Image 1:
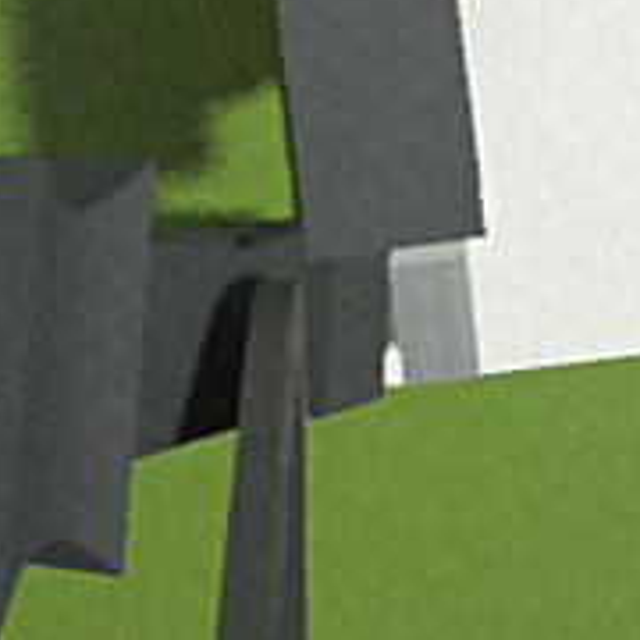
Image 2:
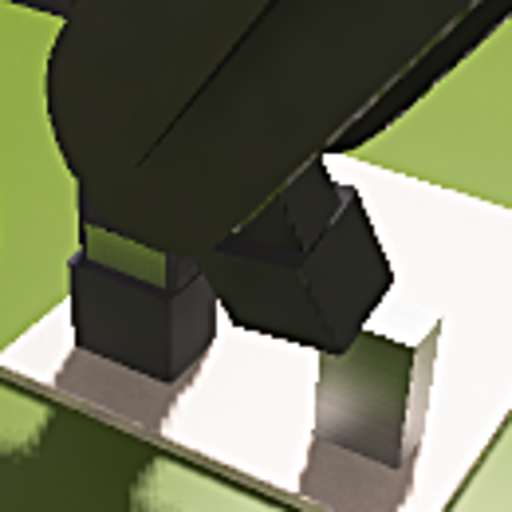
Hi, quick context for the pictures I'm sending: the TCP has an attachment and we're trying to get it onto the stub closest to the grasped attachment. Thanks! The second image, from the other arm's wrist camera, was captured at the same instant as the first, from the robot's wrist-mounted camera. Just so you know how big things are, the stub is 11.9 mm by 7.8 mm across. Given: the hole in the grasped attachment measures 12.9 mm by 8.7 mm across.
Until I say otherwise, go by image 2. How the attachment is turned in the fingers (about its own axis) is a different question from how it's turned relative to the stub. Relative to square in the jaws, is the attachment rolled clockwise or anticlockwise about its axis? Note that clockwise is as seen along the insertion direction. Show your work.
Across its leading end, its midline runs from (284, 342) to (341, 264)
Square in the fingers, that would run from (286, 343) to (339, 264)
So it's rolled about 2° clockwise
So: clockwise
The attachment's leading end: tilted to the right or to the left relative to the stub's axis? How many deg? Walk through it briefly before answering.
Leading end at (313, 302)
10 mm back along its center line: (281, 240)
If it were straight, that would be at (319, 227)
The difference has a component of 36.2 px to the left
At about 9.5 px/mm, that's 36.2 / 9.5 = 3.8 mm
Its rear end leans asin(3.8 / 10) = 22° that way, so its leading end points to the right
So: right, 22 deg
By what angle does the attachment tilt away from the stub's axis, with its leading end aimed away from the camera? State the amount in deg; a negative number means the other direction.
11
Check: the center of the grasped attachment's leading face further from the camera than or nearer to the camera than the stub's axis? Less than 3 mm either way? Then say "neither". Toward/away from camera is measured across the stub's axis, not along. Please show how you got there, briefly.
Image 2: leading end at (313, 302), stub at (383, 312)
Image 1: leading end at (332, 306), stub at (434, 321)
Let g be the gap along the axis, d the offset away from image 2's camera, and s the offset to the right in image 2
s ≈ -7.9 mm
In image 2 it looks 0.1 mm out along the axis: 0.8 g + 0.6 d + 0.02 s = 0.1
In image 1 it looks -9.9 mm across the axis (right is positive): 0.85 d + 0.53 s = -9.9
Solving: g = 5.4 mm, d = -6.7 mm
So: nearer
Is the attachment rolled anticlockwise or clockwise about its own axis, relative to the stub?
clockwise
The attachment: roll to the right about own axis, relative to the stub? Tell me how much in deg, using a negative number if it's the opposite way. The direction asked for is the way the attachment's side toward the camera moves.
-7
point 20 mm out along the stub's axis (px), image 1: (433, 401)
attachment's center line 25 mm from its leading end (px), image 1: (211, 327)
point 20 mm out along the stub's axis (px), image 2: (401, 162)
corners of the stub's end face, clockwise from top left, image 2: (352, 279), (443, 312), (415, 347), (322, 312)
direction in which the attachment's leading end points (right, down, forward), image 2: [0.38, 0.63, 0.68]
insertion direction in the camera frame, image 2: [-0.03, 0.78, 0.63]
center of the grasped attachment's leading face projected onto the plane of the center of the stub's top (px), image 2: (310, 341)
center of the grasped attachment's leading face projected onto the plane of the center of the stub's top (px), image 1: (336, 288)
